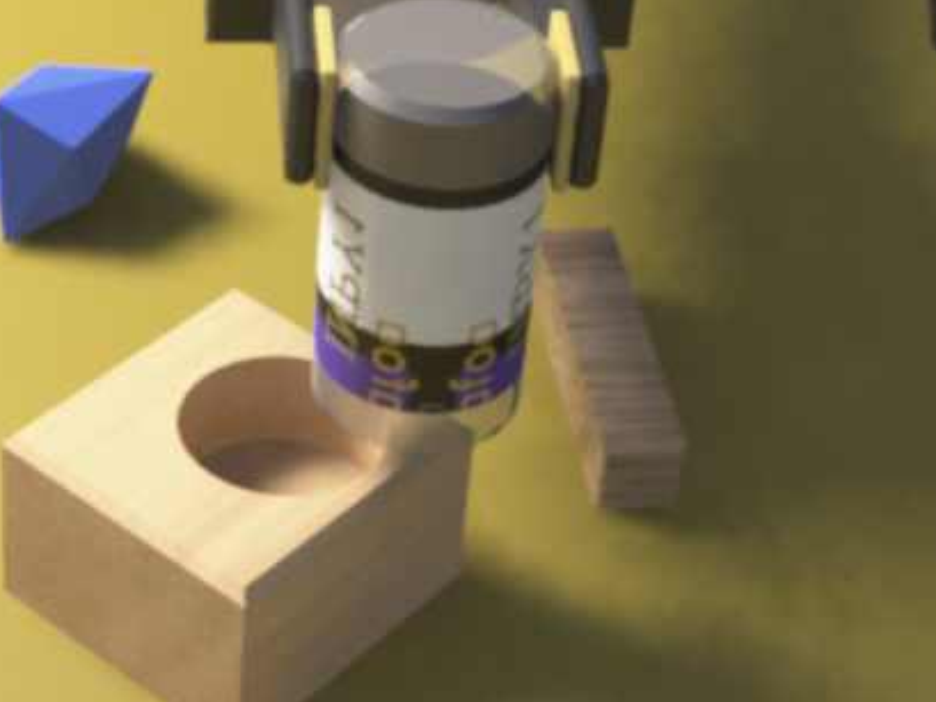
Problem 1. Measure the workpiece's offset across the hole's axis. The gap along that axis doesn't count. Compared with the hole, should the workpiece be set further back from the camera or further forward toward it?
Further back

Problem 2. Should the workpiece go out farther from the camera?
Yes

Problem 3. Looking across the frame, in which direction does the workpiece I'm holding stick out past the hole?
To the right.

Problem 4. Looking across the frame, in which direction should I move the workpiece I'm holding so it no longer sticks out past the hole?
To the left.
